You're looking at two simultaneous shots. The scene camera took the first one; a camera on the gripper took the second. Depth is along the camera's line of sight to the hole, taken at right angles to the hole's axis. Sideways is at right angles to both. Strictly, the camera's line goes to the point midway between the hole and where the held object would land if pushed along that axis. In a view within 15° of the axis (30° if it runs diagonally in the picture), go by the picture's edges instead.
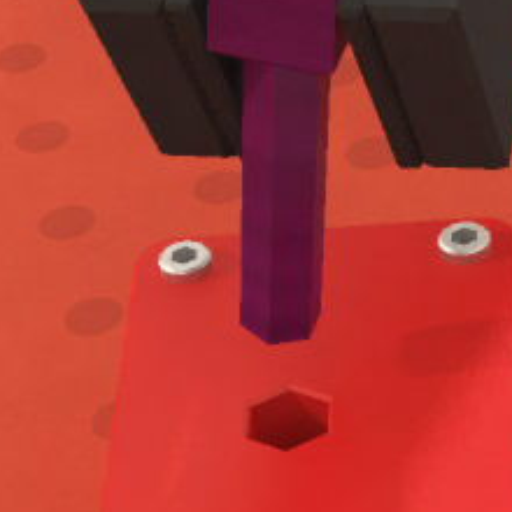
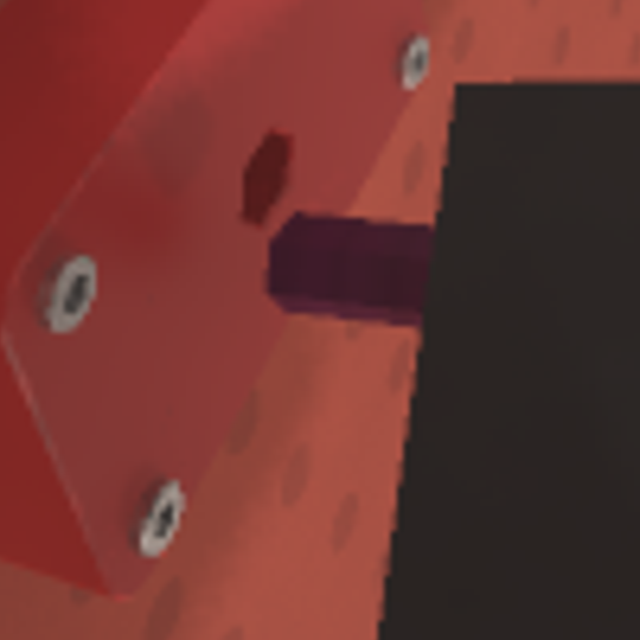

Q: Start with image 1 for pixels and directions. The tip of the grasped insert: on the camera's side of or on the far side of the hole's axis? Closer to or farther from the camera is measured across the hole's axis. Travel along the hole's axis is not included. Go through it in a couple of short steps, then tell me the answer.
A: Image 1: tip at (280, 318), hole at (287, 416)
Image 2: tip at (289, 261), hole at (268, 177)
Let g be the gap along the axis, d the offset away from image 1's camera, and s the offset to the right in image 1
s ≈ 0.9 mm
In image 1 it looks 9.3 mm out along the axis: 0.76 g + 0.65 d = 9.3
In image 2 it looks 3.8 mm out along the axis: 0.88 g - 0.2 d - 0.42 s = 3.8
Solving: g = 6.3 mm, d = 6.9 mm
Answer: far side
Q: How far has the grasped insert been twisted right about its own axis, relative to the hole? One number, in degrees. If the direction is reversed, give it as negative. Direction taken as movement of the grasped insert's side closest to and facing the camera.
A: -14
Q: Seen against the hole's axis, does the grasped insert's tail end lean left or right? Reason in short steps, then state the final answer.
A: Tip at (280, 318)
30 mm back along its center line: (287, 58)
If it were straight, that would be at (236, 53)
The difference has a component of 49.2 px right
At about 11.57 px/mm, that's 49.2 / 11.57 = 4.3 mm
Its tail end leans asin(4.3 / 30) = 8° that way, so its tip points left
Answer: right
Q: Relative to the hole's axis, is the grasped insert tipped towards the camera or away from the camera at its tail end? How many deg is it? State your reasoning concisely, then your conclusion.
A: If it were straight, the grasped insert would be seen about 51° from end-on
It's seen about 49° from end-on
Its tail end leans 51 - 49 = 2° towards the camera, so its tip points away from the camera
Answer: 2° towards
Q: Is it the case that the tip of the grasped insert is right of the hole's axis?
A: yes
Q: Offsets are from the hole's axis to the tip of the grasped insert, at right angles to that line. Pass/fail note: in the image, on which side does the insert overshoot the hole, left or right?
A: Right
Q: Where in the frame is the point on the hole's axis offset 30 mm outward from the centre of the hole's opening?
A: (244, 158)
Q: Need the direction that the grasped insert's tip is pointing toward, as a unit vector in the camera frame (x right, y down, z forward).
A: [-0.09, 0.73, 0.68]
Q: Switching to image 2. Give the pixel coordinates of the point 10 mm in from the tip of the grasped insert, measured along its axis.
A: (389, 272)
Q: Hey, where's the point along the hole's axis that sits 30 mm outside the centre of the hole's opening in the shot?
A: (570, 250)
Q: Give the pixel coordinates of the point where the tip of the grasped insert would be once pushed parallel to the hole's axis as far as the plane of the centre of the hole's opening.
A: (228, 245)
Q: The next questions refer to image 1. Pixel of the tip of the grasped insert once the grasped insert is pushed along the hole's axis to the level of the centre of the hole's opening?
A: (288, 369)
